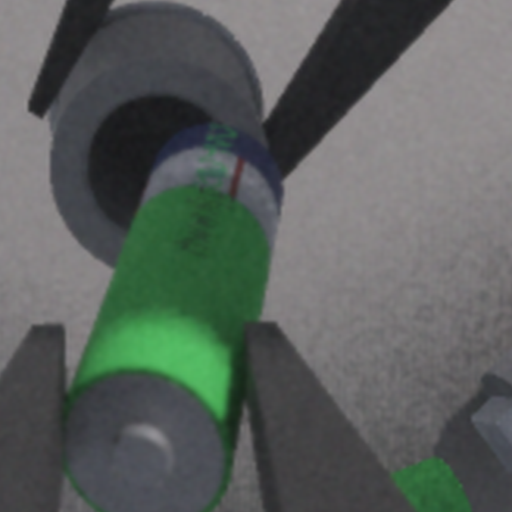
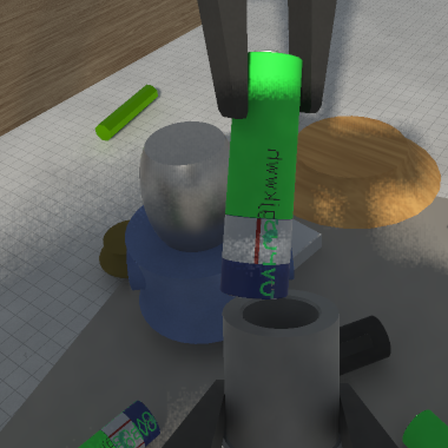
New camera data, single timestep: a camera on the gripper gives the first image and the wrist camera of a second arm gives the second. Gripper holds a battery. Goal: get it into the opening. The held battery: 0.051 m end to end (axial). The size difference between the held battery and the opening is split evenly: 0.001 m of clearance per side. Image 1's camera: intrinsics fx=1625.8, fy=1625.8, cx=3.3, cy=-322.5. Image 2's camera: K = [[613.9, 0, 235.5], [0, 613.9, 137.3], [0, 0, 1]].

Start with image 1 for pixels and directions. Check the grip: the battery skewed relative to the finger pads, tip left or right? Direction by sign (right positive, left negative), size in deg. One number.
10
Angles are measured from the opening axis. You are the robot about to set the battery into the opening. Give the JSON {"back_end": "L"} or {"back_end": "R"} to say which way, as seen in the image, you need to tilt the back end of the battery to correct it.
{"back_end": "R"}
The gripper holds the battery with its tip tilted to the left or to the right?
The tip is tilted to the right.
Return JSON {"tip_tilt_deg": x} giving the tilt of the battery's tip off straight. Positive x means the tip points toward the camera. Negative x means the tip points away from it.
{"tip_tilt_deg": 7}
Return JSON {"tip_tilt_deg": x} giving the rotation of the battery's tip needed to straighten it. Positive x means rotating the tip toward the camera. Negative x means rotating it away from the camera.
{"tip_tilt_deg": -7}
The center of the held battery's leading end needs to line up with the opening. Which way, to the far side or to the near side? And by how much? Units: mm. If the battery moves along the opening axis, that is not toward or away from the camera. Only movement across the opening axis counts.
Near side, 1.0 mm
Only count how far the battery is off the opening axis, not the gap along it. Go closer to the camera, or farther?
Closer.
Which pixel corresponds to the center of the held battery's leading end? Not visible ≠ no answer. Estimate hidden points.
[217, 184]
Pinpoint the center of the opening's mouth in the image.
[159, 169]
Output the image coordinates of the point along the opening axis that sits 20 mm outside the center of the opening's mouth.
[163, 225]
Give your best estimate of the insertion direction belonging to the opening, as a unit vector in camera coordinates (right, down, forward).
[0.08, 0.02, 1.00]
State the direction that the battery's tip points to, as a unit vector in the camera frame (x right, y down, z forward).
[0.25, -0.12, 0.96]
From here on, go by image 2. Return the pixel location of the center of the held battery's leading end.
[253, 293]
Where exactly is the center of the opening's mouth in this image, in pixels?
[280, 310]
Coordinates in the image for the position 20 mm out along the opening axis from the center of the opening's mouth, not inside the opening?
[279, 220]
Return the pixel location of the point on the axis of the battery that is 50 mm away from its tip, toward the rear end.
[269, 57]
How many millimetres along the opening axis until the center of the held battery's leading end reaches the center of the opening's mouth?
5.1 mm
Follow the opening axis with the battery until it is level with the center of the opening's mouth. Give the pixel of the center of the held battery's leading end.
[254, 316]
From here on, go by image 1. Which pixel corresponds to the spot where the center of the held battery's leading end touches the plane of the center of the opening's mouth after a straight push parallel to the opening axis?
[215, 171]
